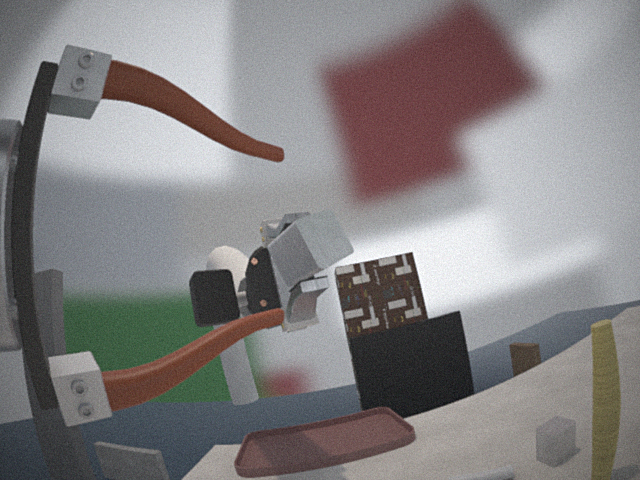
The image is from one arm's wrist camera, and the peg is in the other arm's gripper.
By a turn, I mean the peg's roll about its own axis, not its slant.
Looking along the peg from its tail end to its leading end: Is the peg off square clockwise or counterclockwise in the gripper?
clockwise
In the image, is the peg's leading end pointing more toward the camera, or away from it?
toward
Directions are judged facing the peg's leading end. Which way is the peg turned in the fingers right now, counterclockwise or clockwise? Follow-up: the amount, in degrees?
17° counterclockwise
